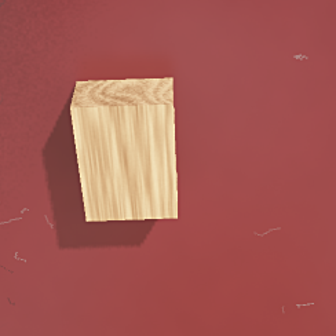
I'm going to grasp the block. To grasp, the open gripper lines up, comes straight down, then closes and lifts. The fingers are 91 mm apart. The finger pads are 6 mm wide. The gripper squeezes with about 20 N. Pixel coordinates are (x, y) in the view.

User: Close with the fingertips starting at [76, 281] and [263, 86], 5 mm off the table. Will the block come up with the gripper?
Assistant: No.
